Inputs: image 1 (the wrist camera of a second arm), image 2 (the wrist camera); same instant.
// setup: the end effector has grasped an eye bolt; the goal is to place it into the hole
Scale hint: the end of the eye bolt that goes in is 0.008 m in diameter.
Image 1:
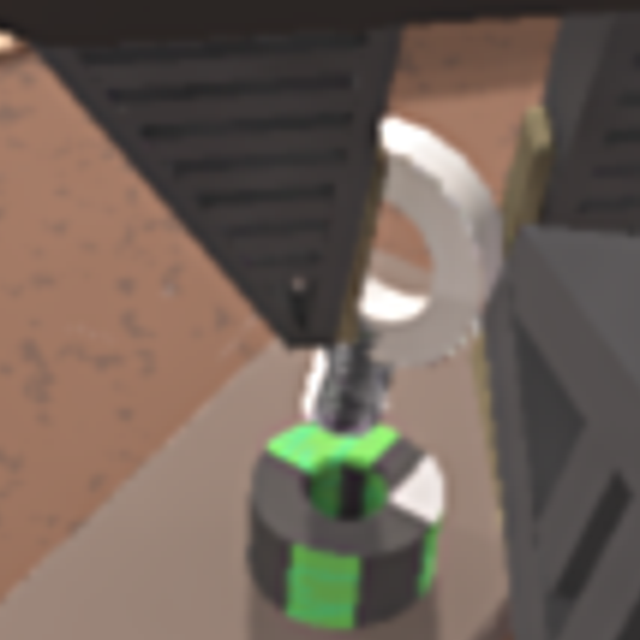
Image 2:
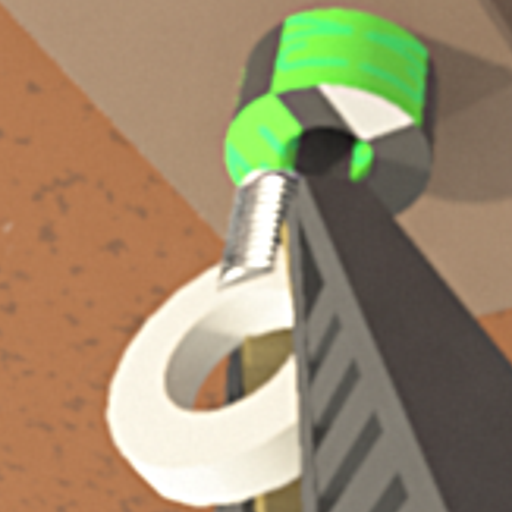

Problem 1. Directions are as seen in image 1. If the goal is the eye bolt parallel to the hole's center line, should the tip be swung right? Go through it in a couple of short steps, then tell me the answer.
Tip at (342, 416)
30 mm back along its center line: (405, 186)
If it were straight, that would be at (363, 189)
The difference has a component of 41.2 px right
At about 10.47 px/mm, that's 41.2 / 10.47 = 3.9 mm
Its rear end leans asin(3.9 / 30) = 7° that way, so its tip points left
Answer: Yes
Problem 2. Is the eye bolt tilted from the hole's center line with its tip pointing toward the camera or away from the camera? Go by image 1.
Toward
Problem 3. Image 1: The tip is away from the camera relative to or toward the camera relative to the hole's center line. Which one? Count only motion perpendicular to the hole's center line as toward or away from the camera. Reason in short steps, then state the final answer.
Image 1: tip at (342, 416), hole at (346, 487)
Image 2: tip at (277, 197), hole at (327, 161)
Let g be the gap along the axis, d the offset away from image 1's camera, and s the offset to the right in image 1
s ≈ -1.2 mm
In image 1 it looks 7.4 mm out along the axis: 0.71 g + 0.7 d = 7.4
In image 2 it looks 4.2 mm out along the axis: 0.72 g - 0.28 d - 0.64 s = 4.2
Solving: g = 6.4 mm, d = 4.1 mm
Answer: Away
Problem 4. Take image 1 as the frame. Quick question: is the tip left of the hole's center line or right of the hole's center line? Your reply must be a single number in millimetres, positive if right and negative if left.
-1.2
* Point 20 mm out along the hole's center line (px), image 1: (360, 346)
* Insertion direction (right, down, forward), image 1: [0.01, 0.67, 0.74]
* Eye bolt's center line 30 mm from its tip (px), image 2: (233, 434)
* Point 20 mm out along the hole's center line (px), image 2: (302, 318)
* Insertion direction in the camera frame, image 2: [0.21, -0.75, 0.63]
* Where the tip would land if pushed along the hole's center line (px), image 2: (286, 151)
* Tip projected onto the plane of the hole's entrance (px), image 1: (338, 459)
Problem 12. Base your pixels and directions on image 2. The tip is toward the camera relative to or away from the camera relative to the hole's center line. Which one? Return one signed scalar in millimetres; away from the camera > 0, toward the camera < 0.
-0.5
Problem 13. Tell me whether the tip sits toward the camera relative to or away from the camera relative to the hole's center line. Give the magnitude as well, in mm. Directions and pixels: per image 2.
Toward, 0.5 mm
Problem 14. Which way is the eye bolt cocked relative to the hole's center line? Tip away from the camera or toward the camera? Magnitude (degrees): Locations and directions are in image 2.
Away, 8 degrees
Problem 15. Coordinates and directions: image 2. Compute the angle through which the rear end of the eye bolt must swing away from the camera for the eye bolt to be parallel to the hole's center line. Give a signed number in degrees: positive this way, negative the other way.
8
